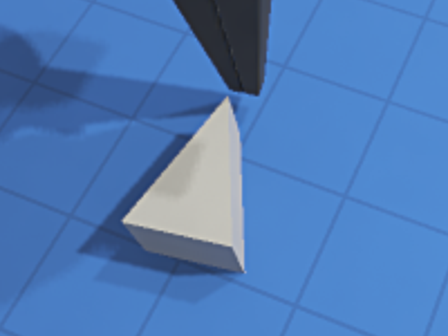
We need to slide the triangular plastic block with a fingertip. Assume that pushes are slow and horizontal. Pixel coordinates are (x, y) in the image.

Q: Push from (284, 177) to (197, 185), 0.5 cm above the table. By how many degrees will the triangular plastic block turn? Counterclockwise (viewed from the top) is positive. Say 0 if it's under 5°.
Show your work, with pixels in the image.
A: In the image, it goes mostly left.
The center of mass is at (203, 201). Projected to the push's height, it's at (208, 211).
The push's line passes above the center of mass.
Pushing left, above the center of mass, turns it counterclockwise.
Answer: 50
